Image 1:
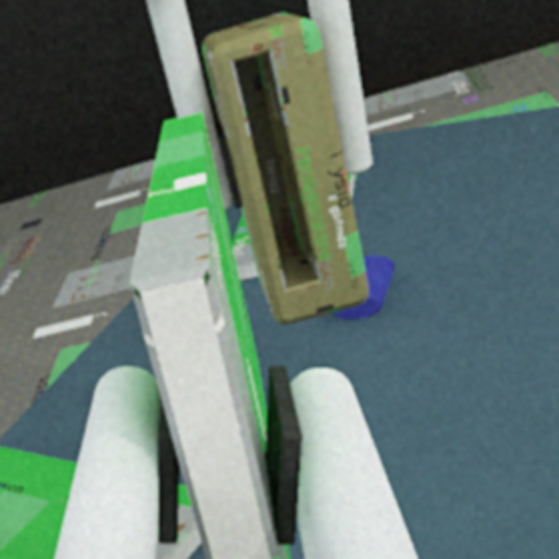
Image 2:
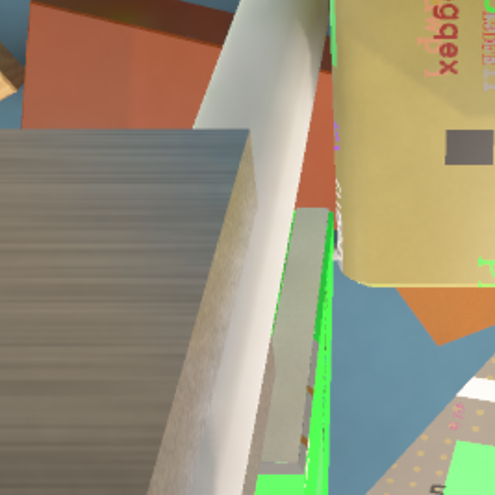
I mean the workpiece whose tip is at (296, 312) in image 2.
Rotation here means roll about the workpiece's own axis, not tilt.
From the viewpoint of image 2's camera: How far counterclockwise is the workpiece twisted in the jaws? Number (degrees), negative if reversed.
-14
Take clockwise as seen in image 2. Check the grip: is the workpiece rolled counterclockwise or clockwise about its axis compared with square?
Clockwise
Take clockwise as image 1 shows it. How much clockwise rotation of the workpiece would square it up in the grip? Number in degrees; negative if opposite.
14
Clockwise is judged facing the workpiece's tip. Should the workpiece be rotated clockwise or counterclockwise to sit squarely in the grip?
Counterclockwise
